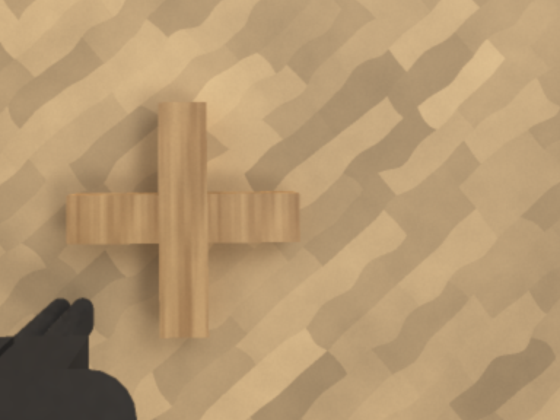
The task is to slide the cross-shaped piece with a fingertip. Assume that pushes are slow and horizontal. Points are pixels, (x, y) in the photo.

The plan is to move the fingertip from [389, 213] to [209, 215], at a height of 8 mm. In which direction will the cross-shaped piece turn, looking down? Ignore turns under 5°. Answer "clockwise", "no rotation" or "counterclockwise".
no rotation
